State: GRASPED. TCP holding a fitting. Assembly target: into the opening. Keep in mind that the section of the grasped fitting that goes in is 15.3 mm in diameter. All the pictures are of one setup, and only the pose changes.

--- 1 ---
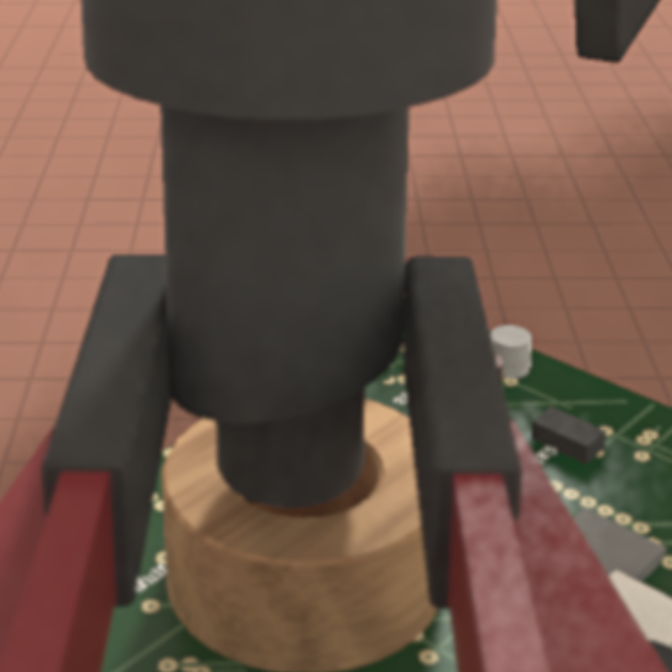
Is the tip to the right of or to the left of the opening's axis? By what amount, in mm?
1.7 mm left
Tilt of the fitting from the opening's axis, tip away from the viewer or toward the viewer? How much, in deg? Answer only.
2 deg toward
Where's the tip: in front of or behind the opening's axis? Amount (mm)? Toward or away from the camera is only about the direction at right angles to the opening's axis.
3.2 mm in front
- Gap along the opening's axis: 2.6 mm

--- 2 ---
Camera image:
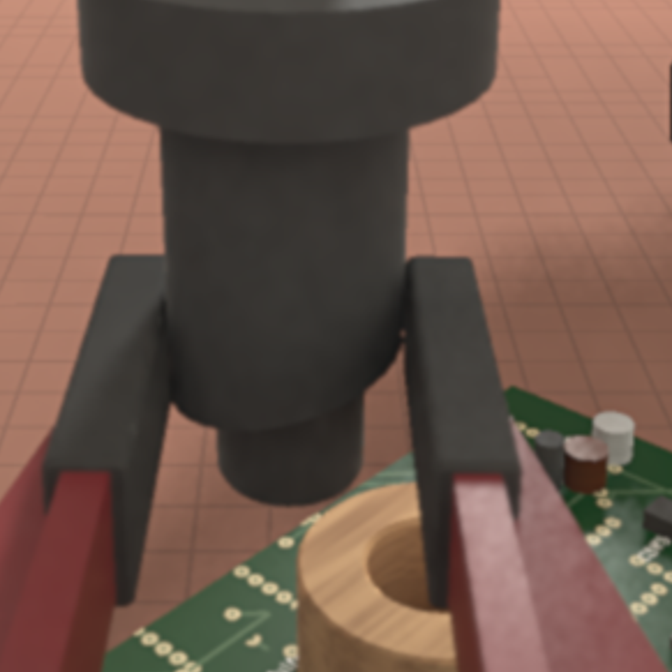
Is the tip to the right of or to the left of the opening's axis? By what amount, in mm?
15.8 mm left
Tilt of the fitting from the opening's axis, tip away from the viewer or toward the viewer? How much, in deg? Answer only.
3 deg away
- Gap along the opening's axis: 12.1 mm

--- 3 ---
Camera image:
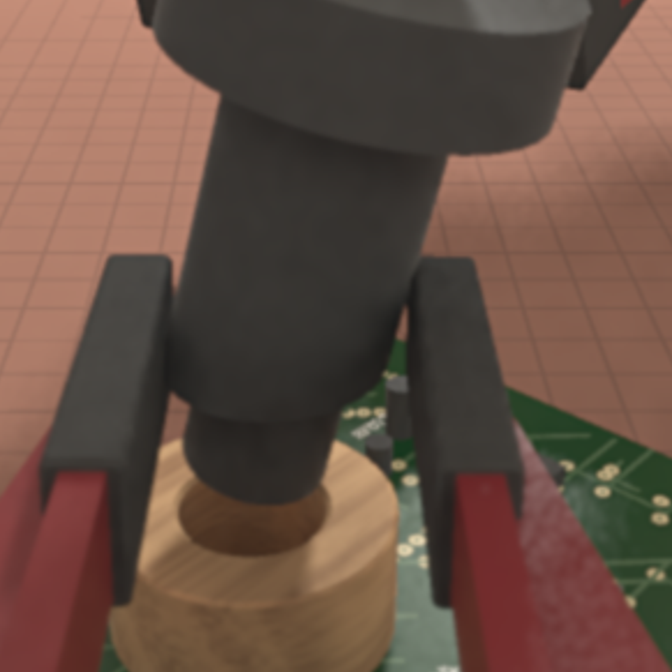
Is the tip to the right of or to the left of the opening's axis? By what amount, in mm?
0.1 mm right
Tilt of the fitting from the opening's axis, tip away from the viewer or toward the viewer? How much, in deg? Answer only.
2 deg away
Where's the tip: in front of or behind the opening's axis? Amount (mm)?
1.7 mm behind
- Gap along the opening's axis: 4.4 mm

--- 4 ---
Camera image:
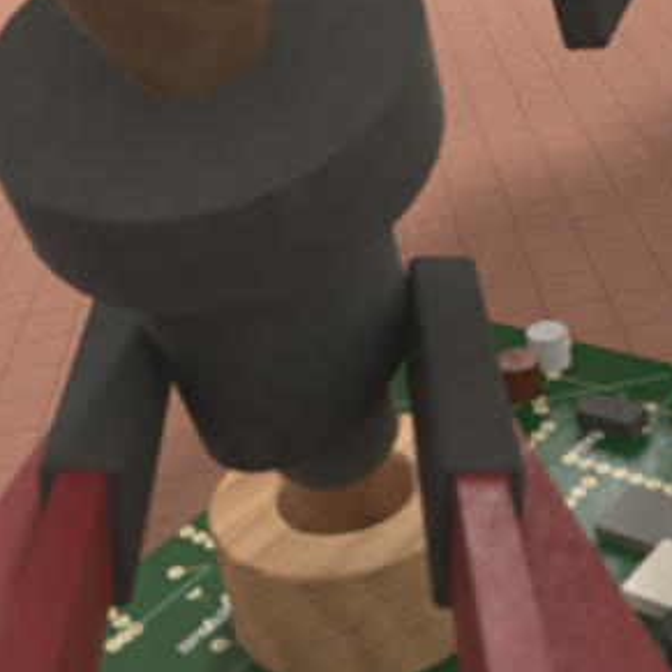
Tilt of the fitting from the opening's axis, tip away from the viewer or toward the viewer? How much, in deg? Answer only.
23 deg away
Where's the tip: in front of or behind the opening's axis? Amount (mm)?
0.1 mm behind
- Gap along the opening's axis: 7.3 mm

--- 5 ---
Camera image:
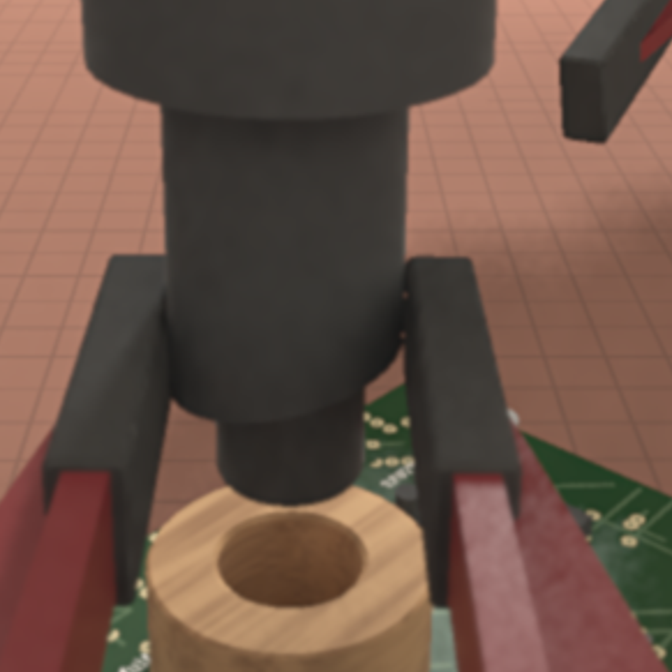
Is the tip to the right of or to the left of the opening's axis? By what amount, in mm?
0.0 mm
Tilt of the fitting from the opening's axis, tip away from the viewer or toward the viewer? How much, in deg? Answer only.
0 deg
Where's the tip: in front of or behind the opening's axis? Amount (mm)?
0.0 mm
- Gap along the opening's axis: 11.2 mm

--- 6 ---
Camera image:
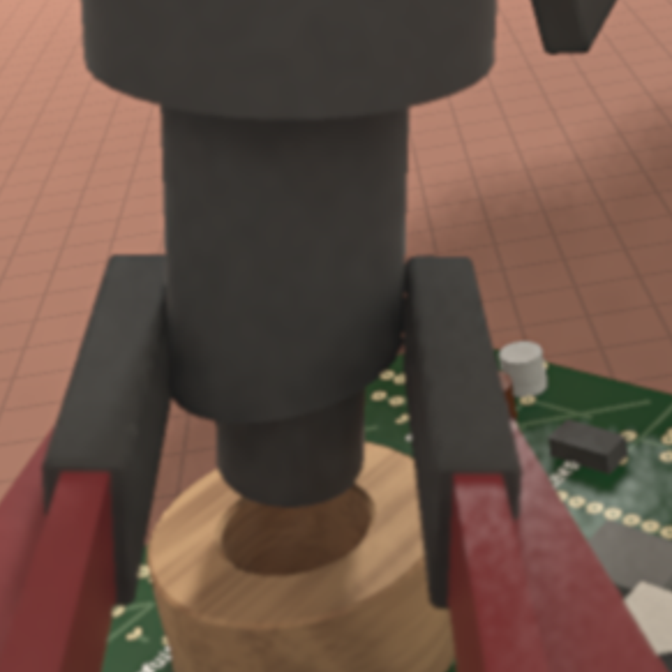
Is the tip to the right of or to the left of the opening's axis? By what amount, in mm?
0.7 mm right
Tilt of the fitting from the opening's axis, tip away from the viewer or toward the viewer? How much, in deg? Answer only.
2 deg away
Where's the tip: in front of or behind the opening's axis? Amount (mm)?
4.9 mm behind
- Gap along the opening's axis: 3.4 mm

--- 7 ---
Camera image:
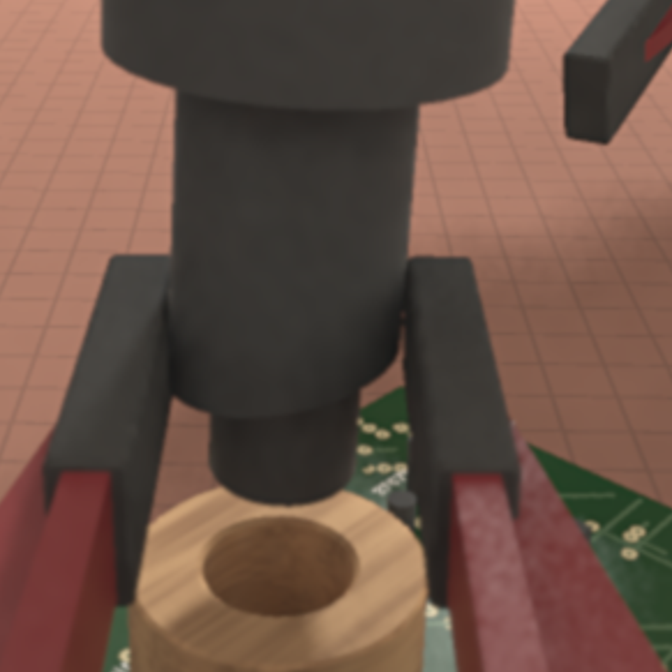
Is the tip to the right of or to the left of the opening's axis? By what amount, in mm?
0.1 mm right
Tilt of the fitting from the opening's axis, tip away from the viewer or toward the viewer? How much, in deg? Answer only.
1 deg toward
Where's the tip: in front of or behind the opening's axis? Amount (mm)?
5.0 mm behind
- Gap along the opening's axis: 8.1 mm
